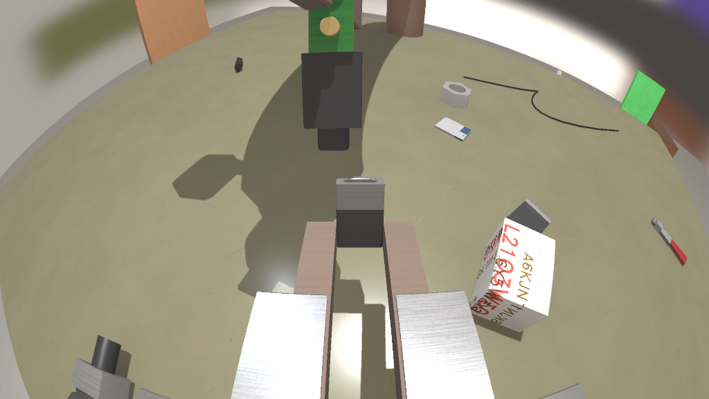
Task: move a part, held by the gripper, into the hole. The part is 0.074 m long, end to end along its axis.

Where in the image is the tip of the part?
[333, 148]
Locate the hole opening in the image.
[360, 180]
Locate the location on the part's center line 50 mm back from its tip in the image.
[332, 12]
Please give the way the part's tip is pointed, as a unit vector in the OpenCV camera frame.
[0.00, 0.90, 0.44]
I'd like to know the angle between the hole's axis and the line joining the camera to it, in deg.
75°
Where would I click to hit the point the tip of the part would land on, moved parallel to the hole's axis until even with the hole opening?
[334, 179]
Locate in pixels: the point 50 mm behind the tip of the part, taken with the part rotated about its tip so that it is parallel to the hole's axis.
[333, 17]
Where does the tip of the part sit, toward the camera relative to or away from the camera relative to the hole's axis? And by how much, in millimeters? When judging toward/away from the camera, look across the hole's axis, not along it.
Away, 1.0 mm
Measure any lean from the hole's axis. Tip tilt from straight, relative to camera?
7° away from the camera.
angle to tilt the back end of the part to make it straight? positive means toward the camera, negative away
-7°
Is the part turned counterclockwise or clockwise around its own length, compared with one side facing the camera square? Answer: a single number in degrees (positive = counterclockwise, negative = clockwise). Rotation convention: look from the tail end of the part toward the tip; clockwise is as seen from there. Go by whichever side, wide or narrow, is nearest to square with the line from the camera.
-5
